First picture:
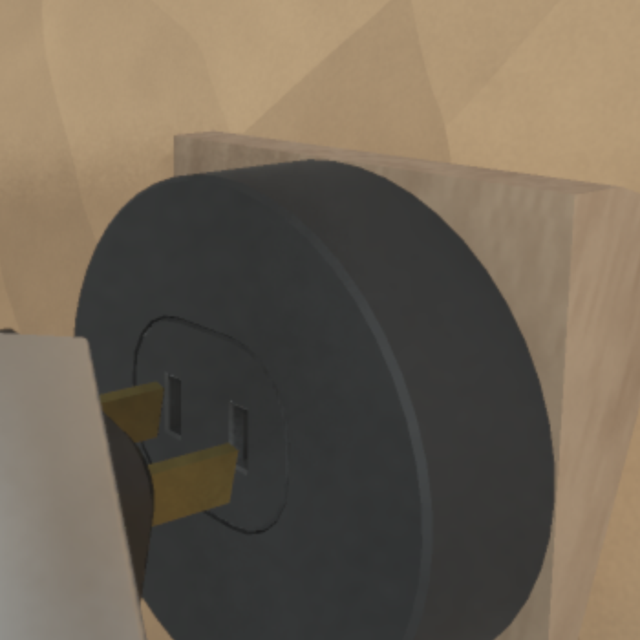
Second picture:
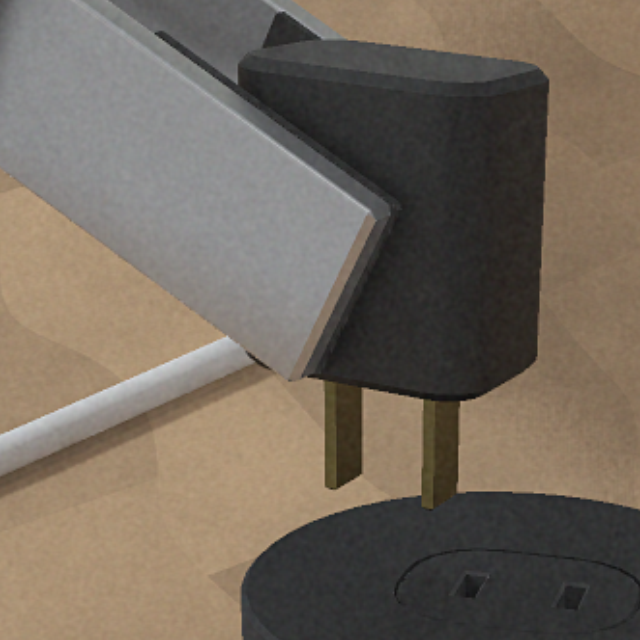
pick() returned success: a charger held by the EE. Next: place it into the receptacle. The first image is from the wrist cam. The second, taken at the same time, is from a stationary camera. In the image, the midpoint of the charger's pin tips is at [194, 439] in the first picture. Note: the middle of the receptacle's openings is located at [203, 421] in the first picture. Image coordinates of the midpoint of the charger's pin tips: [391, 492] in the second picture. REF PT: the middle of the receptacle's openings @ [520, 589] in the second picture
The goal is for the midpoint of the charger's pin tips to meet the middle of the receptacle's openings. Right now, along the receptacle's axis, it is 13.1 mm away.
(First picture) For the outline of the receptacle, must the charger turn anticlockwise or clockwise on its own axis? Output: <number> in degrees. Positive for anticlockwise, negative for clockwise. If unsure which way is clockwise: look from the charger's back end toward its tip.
13

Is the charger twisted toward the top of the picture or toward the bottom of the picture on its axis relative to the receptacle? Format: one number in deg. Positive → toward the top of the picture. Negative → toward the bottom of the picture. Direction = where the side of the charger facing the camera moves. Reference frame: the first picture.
-13

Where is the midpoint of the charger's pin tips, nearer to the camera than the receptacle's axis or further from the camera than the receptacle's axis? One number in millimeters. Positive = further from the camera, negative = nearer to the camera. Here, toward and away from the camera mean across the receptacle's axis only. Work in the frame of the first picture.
-16
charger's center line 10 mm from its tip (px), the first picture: [115, 460]
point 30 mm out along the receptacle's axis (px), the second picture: [527, 353]
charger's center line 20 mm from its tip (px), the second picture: [392, 327]
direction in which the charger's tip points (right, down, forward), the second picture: [-0.07, 0.90, 0.43]
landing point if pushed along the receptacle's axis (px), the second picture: [391, 594]
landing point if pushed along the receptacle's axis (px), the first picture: [287, 413]

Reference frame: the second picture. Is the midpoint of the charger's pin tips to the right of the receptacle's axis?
no

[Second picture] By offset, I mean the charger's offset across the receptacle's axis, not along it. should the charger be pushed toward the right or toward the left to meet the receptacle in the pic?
toward the right

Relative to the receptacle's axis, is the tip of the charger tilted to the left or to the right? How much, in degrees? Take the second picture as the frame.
1 degree left

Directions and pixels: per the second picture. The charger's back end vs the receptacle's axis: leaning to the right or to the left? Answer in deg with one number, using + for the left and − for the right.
-1
